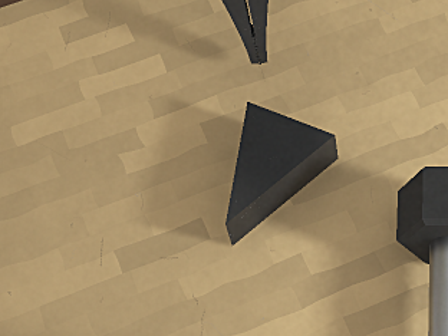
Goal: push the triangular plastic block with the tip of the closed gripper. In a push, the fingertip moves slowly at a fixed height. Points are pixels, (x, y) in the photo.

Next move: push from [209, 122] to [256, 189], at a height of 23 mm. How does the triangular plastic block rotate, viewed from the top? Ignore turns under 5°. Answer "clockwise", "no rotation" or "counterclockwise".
counterclockwise
